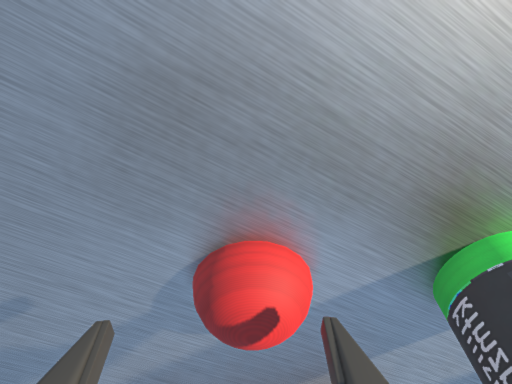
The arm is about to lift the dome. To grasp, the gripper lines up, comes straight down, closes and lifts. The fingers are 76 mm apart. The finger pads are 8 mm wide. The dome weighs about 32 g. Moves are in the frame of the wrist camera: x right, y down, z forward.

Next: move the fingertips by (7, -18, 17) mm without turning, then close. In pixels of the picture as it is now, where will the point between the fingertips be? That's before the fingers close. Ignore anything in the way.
(239, 264)

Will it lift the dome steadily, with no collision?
No
